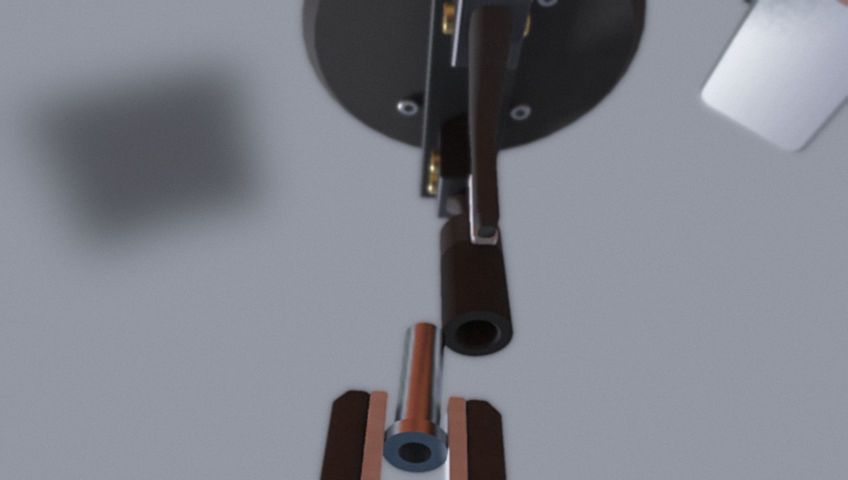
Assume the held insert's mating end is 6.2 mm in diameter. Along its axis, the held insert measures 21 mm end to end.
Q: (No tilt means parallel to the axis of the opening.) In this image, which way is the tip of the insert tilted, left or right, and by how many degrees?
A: Right, 3 degrees

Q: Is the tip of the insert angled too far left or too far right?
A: Too far right

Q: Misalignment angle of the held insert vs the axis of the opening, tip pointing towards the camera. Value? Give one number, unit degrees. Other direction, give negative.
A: -7

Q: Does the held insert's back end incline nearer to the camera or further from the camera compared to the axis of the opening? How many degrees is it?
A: nearer, 7 degrees

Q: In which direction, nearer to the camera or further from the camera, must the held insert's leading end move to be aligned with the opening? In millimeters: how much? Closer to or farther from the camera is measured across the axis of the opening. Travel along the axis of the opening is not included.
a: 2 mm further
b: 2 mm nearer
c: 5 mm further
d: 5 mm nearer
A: c

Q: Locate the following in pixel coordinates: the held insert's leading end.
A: (424, 337)

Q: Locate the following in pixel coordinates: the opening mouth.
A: (477, 334)

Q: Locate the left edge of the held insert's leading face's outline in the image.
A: (404, 337)

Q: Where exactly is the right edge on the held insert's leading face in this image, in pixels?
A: (445, 337)

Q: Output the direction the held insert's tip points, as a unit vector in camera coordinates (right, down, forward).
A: [0.06, -0.58, 0.81]

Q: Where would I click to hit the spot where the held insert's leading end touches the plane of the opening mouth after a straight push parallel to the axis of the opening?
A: (424, 314)

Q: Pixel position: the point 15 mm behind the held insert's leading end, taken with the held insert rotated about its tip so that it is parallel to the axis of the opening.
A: (424, 424)
